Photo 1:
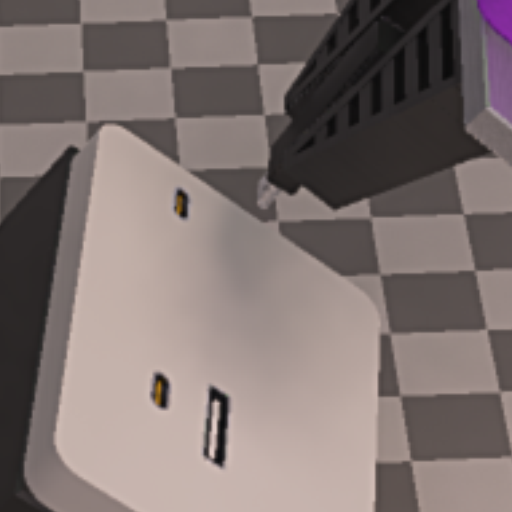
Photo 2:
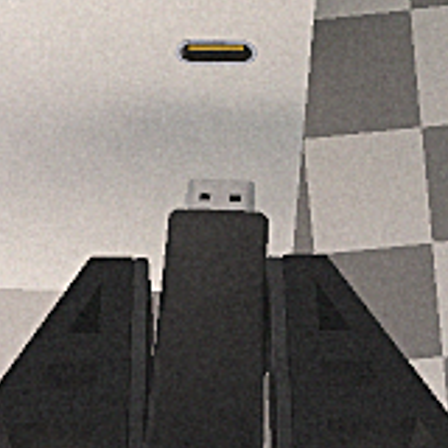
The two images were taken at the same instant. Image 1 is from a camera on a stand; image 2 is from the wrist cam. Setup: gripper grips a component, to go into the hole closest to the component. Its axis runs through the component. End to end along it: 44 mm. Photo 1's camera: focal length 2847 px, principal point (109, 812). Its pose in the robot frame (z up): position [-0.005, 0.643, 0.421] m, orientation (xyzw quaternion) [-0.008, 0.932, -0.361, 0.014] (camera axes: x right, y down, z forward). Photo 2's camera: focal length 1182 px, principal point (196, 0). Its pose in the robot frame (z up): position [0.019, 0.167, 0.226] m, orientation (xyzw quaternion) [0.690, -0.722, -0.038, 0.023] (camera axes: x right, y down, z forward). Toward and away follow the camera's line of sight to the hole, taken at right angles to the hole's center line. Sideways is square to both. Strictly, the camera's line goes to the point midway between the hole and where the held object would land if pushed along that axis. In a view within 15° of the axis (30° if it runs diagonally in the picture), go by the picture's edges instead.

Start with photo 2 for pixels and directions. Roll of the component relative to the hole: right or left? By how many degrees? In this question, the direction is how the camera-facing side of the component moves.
Left, 1°
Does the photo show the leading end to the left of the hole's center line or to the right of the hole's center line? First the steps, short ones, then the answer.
Leading end at (221, 184), hole at (216, 52)
Gap along the axis ≈ 11.3 mm
Pushed straight in, it lands at (222, 115)
Its miss has a component of 6.8 px right
Scale that way ≈ 7.93 px/mm
Offset = 6.8 / 7.93 = 0.9 mm
Final answer: Right
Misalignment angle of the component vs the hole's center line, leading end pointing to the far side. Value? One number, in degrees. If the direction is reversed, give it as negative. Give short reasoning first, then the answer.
Leading end at (221, 184)
30 mm back along its center line: (207, 397)
If it were straight, that would be at (219, 414)
The difference has a component of 14.3 px to the near side
At about 4.87 px/mm, that's 14.3 / 4.87 = 2.9 mm
Its rear end leans asin(2.9 / 30) = 6° that way, so its leading end points to the far side
Final answer: 6
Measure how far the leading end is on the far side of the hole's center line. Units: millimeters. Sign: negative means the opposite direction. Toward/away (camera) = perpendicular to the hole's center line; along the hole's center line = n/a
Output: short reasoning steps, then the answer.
Photo 2: leading end at (221, 184), hole at (216, 52)
Photo 1: leading end at (262, 195), hole at (181, 203)
Let g be the gap along the axis, d the offset away from photo 2's camera, and s the offset to the right in photo 2
s ≈ 0.9 mm
In photo 2 it looks 16.2 mm out along the axis: 0.71 g + 0.7 d = 16.2
In photo 1 it looks 10.5 mm across the axis (right is positive): 0.93 d - 0.36 s = 10.5
Solving: g = 11.3 mm, d = 11.6 mm
Final answer: 11.6
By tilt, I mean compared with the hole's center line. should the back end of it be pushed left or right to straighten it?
right
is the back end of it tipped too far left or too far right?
left
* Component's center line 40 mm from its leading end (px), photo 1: (376, 56)
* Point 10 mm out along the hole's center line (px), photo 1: (212, 171)
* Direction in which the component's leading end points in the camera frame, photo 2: [0.06, -0.60, 0.80]
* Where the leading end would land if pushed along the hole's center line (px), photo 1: (227, 231)
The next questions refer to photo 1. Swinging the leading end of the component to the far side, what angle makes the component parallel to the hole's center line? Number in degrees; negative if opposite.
-4
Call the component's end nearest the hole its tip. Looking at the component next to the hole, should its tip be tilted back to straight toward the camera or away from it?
Its tip should be tilted back toward the camera.
